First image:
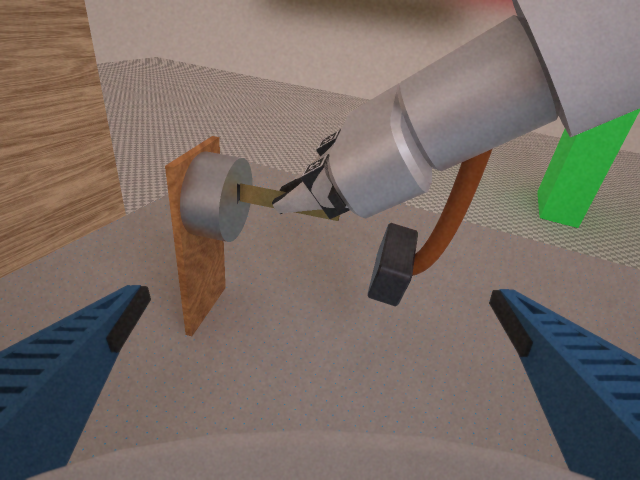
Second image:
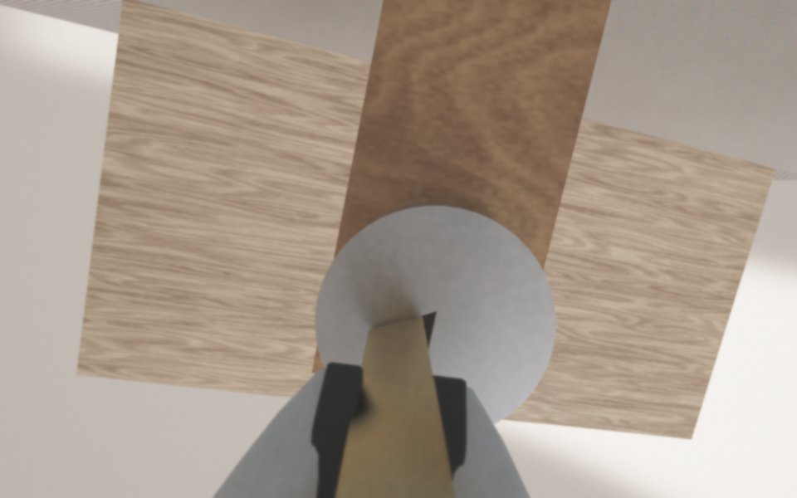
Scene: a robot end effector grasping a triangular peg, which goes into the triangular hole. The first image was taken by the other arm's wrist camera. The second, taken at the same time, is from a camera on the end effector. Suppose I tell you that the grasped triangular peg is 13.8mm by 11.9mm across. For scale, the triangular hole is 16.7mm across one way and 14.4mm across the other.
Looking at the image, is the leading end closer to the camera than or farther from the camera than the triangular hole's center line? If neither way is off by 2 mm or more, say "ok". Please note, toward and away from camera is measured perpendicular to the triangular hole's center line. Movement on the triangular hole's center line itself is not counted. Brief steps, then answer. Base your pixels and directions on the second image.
The second image: leading end at x=399, y=336, triangular hole at x=410, y=339
The first image: leading end at x=241, y=190, triangular hole at x=239, y=191
Let g be the gap along the axis, d the offset away from the second image's camera, and s the offset to the right in the second image
s ≈ -2.8 mm
In the second image it looks -0.4 mm out along the axis: 0.34 g + 0.94 d + 0.04 s = -0.4
In the first image it looks 1.2 mm out along the axis: 0.94 g - 0.2 d - 0.28 s = 1.2
Solving: g = 0.4 mm, d = -0.4 mm
=> ok
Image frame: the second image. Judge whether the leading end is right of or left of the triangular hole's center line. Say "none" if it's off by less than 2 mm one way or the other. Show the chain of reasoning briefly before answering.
Leading end at x=399, y=336, triangular hole at x=410, y=339
Gap along the axis ≈ 0.4 mm
Pushed straight in, it lands at x=399, y=336
Its miss has a component of 11.3 px left
Scale that way ≈ 3.98 px/mm
Offset = 11.3 / 3.98 = 2.8 mm
=> left
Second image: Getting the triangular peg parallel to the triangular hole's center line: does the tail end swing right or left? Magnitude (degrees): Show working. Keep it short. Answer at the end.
Leading end at x=399, y=336
50 mm back along its center line: x=400, y=475
If it were straight, that would be at x=385, y=467
The difference has a component of 15.2 px right
At about 7.55 px/mm, that's 15.2 / 7.55 = 2.0 mm
Its tail end leans asin(2.0 / 50) = 2° that way, so its leading end points left
=> 2° left
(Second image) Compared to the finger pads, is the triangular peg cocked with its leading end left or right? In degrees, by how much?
3° left
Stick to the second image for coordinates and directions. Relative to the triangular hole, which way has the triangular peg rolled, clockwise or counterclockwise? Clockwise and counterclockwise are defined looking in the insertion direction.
clockwise
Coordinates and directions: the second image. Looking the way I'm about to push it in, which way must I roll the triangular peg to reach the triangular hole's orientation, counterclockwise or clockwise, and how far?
Counterclockwise, 4°.
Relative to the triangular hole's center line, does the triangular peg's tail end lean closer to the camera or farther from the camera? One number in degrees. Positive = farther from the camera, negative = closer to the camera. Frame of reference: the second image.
1
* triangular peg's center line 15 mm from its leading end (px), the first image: x=261, y=194
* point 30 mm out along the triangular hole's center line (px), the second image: x=409, y=397
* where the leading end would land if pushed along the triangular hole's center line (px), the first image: x=241, y=190
